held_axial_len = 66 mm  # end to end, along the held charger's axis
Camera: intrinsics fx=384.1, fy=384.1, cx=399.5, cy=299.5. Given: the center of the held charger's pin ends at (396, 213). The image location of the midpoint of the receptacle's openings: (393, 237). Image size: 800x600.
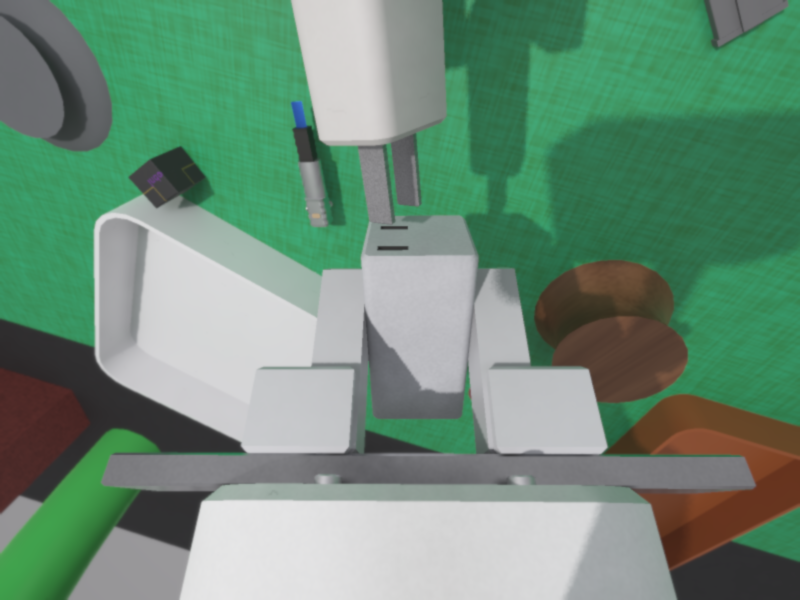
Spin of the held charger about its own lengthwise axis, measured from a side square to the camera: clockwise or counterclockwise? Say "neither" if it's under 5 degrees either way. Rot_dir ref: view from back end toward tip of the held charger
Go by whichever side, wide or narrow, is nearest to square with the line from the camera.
clockwise

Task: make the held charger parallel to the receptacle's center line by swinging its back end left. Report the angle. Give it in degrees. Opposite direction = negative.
-5.4

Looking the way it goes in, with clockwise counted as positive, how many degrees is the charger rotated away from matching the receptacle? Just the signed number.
+30.3

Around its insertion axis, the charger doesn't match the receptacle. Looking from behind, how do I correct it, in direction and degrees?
Counter-clockwise by 30.3°

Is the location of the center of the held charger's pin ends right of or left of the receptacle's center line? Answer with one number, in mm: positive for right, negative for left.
+0.9

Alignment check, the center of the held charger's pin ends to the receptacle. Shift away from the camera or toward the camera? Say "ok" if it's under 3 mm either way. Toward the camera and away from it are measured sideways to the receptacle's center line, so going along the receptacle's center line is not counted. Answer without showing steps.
ok

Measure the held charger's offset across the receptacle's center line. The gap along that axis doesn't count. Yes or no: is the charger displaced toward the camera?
No

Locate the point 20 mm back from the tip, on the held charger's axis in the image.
(386, 124)

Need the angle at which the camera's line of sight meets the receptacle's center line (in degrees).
67.2

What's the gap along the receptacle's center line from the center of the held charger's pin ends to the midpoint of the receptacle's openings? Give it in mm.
5.2 mm

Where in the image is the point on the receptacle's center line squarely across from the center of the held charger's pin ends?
(393, 217)

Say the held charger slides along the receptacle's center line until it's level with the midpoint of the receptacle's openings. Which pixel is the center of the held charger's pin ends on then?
(397, 233)

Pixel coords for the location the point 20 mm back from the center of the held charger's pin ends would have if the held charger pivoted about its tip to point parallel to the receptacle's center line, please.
(395, 124)
